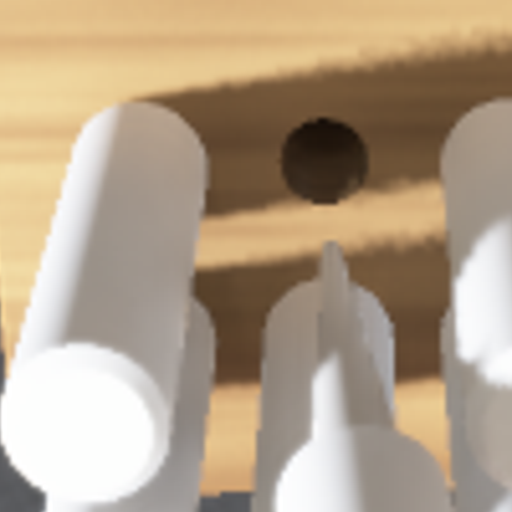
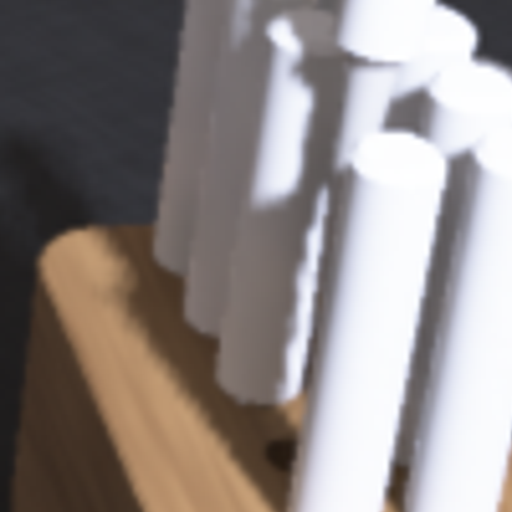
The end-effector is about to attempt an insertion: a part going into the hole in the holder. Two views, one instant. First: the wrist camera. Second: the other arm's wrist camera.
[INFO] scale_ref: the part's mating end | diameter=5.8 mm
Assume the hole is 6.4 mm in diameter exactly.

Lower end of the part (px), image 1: (330, 247)
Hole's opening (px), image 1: (324, 162)
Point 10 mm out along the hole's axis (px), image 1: (323, 210)
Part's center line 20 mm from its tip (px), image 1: (348, 389)
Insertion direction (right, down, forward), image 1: [-0.03, -0.54, 0.84]
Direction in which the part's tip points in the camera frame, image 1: [-0.09, -0.60, 0.79]
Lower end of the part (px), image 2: (314, 326)
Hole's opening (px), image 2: (292, 455)
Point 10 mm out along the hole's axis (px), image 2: (305, 379)
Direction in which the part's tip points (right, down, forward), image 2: [-0.14, 0.89, 0.43]
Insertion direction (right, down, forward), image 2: [-0.08, 0.86, 0.50]
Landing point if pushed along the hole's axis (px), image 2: (292, 452)
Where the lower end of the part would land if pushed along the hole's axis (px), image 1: (331, 165)
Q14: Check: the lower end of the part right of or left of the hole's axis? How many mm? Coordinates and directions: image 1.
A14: 0.5 mm right
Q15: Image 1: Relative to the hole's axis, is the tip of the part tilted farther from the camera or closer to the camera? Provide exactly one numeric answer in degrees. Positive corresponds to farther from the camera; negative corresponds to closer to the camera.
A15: -4.0
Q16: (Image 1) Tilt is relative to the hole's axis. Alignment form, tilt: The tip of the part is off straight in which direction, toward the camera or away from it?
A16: The tip is off straight by 4.0° toward the camera.
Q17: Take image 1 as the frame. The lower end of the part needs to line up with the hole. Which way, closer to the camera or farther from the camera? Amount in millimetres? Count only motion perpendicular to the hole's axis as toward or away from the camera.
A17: 0.2 mm closer
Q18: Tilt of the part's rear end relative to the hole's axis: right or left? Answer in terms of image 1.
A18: Right
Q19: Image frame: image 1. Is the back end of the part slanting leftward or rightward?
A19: It slants rightward.
